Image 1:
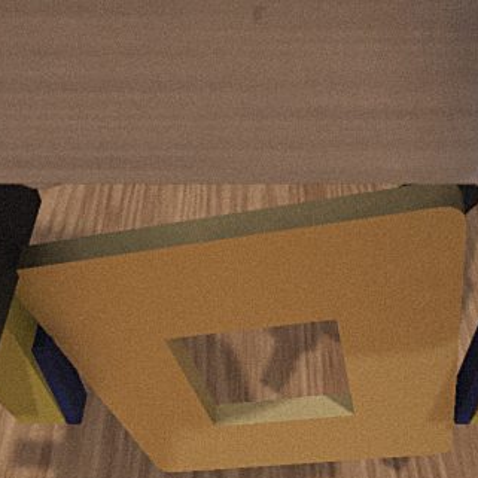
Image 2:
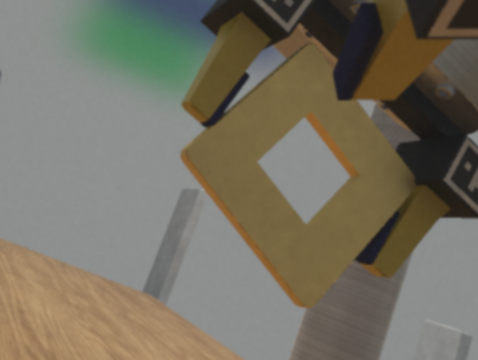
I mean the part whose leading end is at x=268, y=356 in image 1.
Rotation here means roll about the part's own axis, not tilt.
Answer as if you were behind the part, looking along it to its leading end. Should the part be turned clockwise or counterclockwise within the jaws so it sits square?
Clockwise

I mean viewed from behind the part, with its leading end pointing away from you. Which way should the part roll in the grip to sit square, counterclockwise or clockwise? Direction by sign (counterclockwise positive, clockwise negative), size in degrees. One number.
-12.7

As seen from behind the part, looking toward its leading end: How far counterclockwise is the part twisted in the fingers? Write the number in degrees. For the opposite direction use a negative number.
12.7
